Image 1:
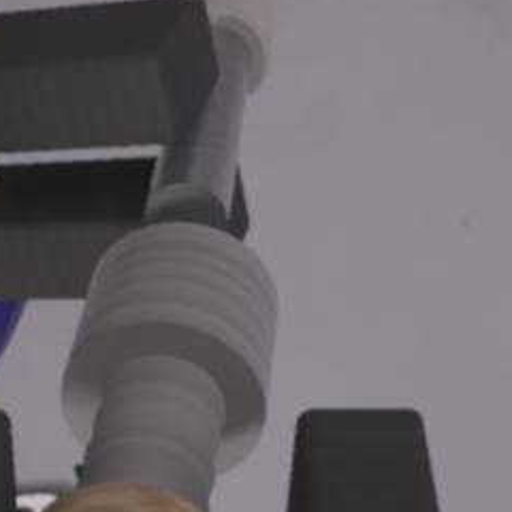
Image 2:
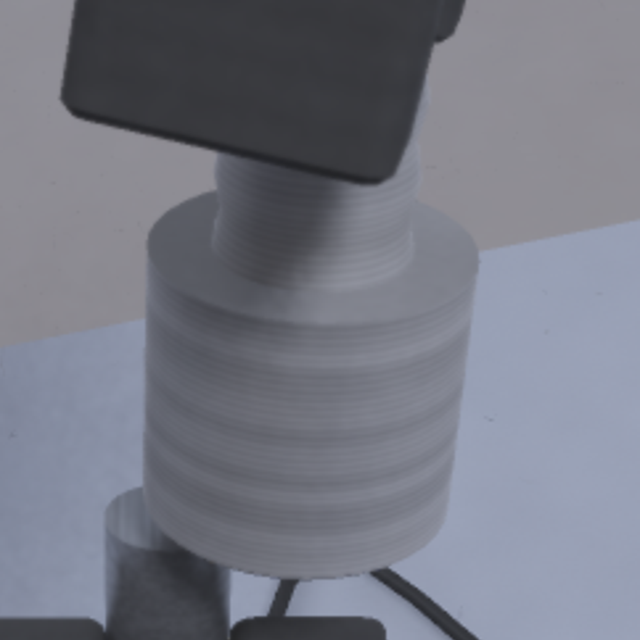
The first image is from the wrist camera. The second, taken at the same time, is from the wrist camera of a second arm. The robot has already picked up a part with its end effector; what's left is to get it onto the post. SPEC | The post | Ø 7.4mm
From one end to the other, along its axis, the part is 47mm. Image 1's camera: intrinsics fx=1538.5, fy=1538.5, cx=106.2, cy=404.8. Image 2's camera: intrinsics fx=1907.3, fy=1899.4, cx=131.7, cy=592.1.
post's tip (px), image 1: (185, 220)
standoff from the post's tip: 2.2 mm
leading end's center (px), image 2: (294, 496)

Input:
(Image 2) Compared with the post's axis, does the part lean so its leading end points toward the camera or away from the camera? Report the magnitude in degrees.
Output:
away, 1 degree
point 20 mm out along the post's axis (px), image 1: (161, 349)
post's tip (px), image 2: (168, 516)
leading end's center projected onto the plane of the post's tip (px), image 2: (292, 529)
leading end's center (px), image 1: (184, 302)
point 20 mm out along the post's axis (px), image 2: (171, 188)
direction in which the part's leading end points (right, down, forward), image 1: [0.16, -0.61, 0.78]

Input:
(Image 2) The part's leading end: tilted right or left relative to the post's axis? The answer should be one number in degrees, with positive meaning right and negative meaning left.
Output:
-1
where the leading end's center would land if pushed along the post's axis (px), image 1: (186, 289)
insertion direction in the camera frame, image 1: [0.14, -0.60, 0.79]
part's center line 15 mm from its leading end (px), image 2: (311, 252)

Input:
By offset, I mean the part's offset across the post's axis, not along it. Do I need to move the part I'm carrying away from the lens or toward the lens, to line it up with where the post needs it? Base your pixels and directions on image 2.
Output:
I need to move it away from the lens.

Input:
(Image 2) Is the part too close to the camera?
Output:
Yes.

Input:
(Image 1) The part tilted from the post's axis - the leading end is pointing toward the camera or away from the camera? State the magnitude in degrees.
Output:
toward, 1 degree

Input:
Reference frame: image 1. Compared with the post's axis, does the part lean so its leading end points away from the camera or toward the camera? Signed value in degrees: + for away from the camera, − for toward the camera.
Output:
-1
